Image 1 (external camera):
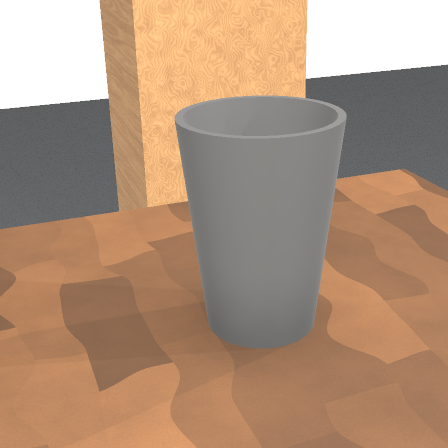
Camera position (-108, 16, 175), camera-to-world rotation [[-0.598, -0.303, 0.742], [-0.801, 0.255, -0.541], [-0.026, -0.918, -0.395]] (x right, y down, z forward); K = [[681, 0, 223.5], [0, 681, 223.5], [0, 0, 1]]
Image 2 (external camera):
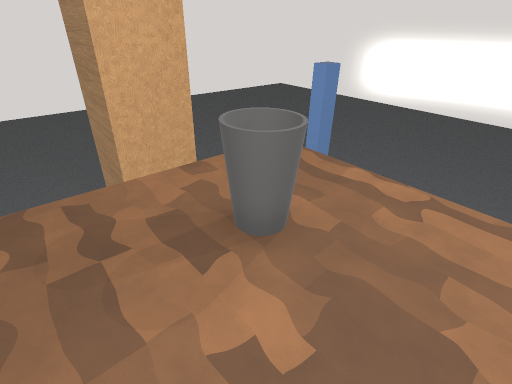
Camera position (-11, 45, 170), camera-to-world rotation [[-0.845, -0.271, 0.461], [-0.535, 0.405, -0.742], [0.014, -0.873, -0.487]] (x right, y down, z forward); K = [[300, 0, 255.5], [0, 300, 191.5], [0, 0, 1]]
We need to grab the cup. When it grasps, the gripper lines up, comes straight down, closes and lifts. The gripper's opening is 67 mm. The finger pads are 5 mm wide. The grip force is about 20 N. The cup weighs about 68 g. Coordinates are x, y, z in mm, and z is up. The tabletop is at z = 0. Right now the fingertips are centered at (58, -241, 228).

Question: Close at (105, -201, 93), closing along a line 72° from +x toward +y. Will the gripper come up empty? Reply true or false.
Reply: false
